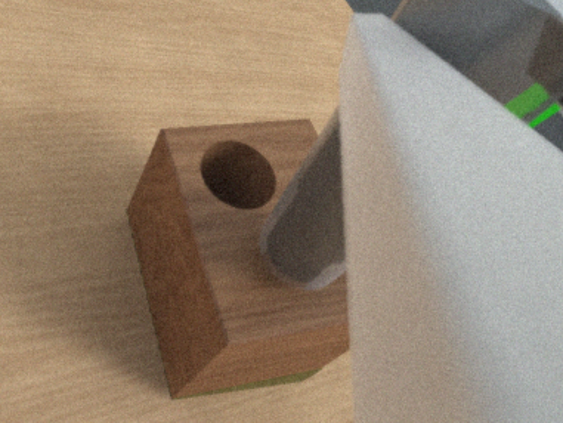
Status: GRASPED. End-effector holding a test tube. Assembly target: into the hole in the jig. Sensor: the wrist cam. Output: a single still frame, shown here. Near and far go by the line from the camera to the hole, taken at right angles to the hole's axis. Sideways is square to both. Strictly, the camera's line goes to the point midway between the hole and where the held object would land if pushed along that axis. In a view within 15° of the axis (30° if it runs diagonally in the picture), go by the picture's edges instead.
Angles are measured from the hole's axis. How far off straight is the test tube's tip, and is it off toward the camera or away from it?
15°, away from the camera

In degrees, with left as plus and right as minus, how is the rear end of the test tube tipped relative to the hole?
+3°

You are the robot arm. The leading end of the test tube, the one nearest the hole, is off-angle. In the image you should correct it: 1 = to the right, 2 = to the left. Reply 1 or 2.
2

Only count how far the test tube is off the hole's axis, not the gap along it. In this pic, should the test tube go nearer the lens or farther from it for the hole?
Farther

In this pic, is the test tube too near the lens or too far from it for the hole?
Too near

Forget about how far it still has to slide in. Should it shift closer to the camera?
No

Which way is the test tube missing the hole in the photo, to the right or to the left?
It's missing it to the right.
